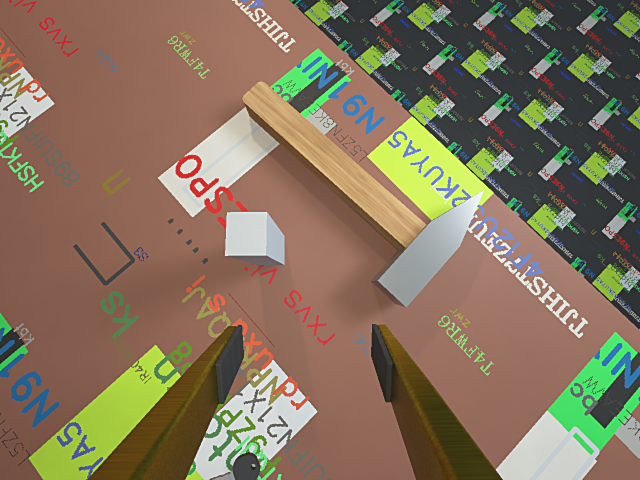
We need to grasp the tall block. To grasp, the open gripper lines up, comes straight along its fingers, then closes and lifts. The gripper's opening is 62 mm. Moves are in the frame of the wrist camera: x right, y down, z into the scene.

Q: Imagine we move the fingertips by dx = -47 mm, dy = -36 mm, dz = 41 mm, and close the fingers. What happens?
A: It's held firmly, and lifts cleanly.

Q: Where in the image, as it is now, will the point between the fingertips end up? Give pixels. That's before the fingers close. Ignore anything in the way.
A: (236, 260)

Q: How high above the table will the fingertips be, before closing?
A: 58 mm

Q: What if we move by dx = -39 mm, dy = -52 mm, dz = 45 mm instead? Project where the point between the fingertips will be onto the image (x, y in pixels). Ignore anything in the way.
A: (250, 235)

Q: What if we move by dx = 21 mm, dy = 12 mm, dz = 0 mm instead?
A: (351, 366)

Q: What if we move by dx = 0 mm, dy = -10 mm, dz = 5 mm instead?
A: (307, 316)

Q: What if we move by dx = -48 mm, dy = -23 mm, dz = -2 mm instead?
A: (206, 293)
